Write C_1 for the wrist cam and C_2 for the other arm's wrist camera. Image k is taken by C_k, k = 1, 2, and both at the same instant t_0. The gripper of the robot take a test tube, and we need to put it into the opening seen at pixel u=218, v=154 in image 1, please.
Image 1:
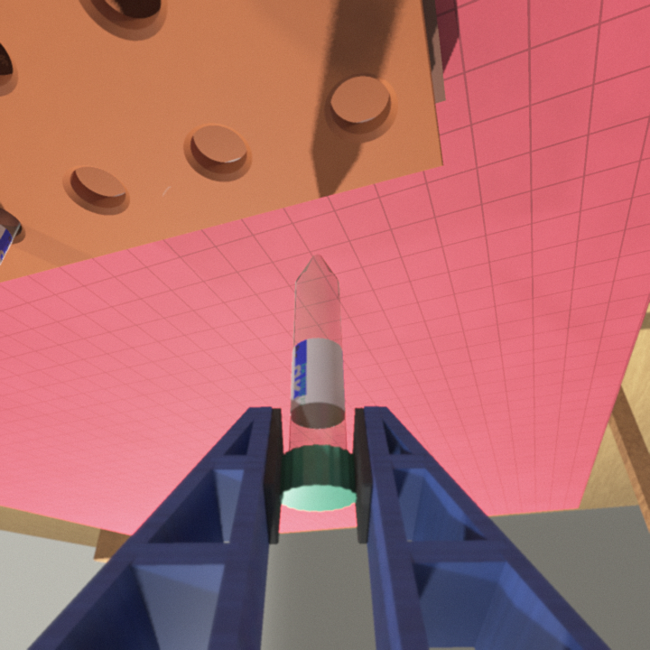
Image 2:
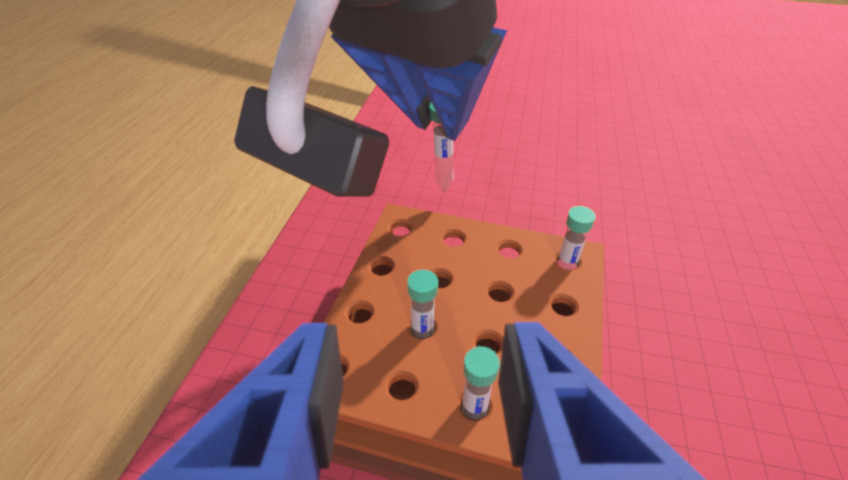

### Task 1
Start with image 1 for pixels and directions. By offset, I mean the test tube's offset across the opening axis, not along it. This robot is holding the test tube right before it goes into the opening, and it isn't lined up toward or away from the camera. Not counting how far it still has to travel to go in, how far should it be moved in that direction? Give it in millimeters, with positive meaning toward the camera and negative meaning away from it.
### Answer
+23.6 mm
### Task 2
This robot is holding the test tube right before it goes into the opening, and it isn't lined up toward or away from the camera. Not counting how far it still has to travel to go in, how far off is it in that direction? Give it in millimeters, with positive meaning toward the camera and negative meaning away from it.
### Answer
-23.6 mm
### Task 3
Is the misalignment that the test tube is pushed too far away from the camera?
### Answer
Yes
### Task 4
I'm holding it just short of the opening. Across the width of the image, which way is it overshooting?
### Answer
To the right.
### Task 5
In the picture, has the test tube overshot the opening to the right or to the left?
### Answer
It has overshot to the right.
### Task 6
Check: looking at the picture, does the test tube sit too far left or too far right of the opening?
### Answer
Too far right
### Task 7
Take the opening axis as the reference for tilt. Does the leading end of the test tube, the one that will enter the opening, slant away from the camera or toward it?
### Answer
away
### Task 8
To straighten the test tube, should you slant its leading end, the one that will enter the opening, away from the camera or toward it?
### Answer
toward
